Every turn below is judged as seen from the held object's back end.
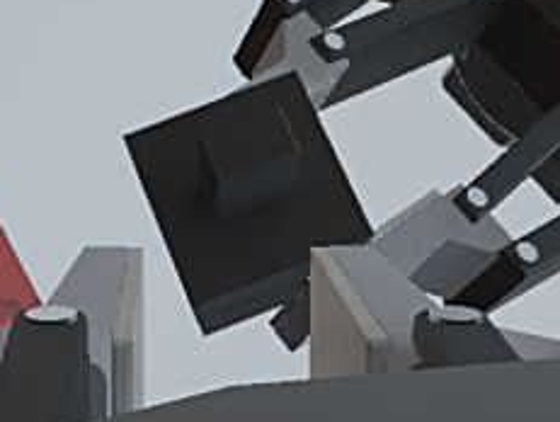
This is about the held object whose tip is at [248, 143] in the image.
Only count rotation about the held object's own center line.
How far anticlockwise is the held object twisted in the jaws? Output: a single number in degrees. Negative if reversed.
16
